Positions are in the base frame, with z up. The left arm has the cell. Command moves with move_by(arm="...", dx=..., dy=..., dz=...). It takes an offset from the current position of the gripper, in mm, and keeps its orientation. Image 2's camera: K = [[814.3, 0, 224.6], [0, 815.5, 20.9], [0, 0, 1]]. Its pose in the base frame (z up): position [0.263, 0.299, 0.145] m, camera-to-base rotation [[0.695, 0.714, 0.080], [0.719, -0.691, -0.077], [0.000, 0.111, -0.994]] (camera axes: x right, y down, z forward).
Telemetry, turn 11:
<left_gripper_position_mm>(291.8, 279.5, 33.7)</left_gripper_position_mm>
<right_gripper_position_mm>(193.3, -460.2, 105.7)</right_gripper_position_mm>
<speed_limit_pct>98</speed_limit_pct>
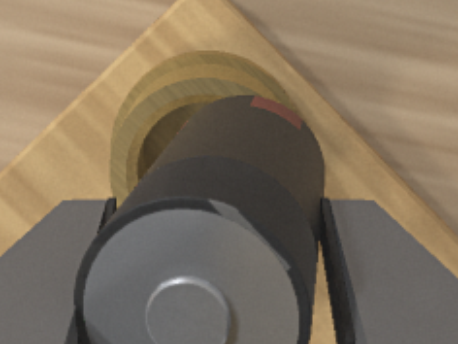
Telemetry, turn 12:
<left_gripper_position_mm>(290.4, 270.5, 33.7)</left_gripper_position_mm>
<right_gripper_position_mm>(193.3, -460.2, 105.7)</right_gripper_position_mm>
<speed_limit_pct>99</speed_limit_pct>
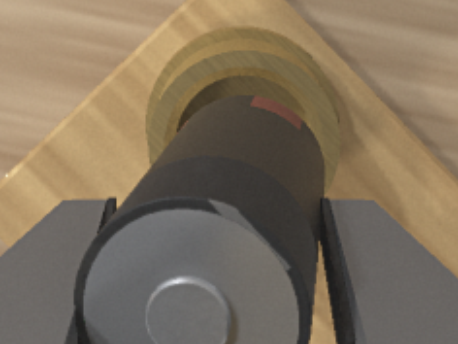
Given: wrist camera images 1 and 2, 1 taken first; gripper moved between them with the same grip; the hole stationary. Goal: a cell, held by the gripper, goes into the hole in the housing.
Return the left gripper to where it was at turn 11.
move_by(arm="left", dx=1.4, dy=9.0, dz=0.0)

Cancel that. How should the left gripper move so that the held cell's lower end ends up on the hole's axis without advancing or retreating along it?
move_by(arm="left", dx=0.7, dy=-0.7, dz=0.0)

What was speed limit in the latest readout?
99%
